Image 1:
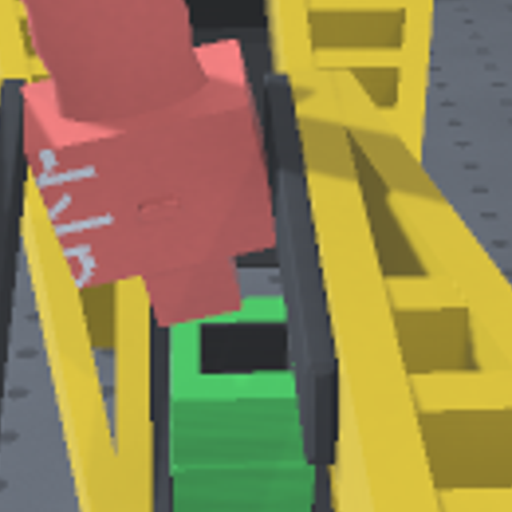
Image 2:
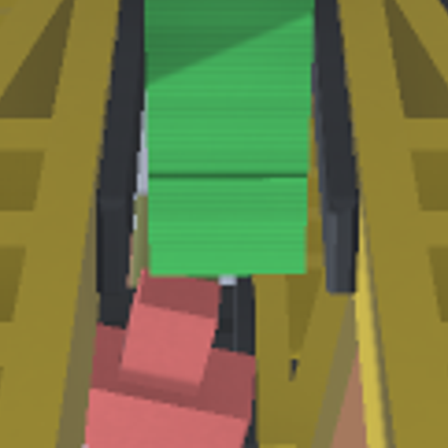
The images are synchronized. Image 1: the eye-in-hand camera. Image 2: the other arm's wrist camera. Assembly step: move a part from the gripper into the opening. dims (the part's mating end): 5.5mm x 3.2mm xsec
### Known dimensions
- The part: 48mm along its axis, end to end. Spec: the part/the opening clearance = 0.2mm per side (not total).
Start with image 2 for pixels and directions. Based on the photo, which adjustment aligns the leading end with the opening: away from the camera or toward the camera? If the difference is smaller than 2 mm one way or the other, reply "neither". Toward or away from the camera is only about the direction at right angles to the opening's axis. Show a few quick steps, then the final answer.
Leading end at (179, 293), opening at (227, 228)
Gap along the axis ≈ 6.5 mm
Pushed straight in, it lands at (179, 222)
Its miss has a component of 6.2 px away from the camera
Scale that way ≈ 12.16 px/mm
Offset = 6.2 / 12.16 = 0.5 mm
Answer: neither

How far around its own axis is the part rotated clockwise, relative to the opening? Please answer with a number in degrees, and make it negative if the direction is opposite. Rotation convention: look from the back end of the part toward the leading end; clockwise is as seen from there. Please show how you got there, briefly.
Across its leading end, its midline runs from (139, 284) to (220, 301)
Matched to the opening, that would run from (139, 287) to (220, 299)
So it's rolled about 4° counterclockwise
Answer: -4

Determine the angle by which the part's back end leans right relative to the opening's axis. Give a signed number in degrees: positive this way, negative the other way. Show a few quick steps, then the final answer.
Leading end at (179, 293)
10 mm back along its center line: (152, 396)
If it were straight, that would be at (180, 395)
The difference has a component of 28.7 px left
At about 14.37 px/mm, that's 28.7 / 14.37 = 2.0 mm
Its back end leans asin(2.0 / 10) = 12° that way, so its leading end points right
Answer: -12

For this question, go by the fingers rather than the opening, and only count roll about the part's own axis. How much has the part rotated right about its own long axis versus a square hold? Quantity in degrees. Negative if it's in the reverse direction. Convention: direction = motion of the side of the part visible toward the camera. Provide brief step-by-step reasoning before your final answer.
Across its leading end, its midline runs from (139, 284) to (220, 301)
Square in the fingers, that would run from (139, 287) to (220, 299)
So it's rolled about 4° left
Answer: -4
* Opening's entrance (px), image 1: (244, 347)
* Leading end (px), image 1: (199, 298)
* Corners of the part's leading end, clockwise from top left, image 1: (155, 287), (237, 269), (243, 310), (159, 328)
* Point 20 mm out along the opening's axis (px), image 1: (253, 163)
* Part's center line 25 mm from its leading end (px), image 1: (116, 45)
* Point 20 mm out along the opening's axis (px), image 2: (226, 434)
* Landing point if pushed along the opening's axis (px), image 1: (198, 354)

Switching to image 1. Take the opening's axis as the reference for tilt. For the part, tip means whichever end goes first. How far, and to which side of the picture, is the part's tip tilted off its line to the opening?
12° to the right

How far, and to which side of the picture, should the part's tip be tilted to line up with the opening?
12° to the left

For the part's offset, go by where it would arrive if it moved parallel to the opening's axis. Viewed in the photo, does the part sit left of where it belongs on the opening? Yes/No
Yes

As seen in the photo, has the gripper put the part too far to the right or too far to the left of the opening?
It has put it too far to the left.
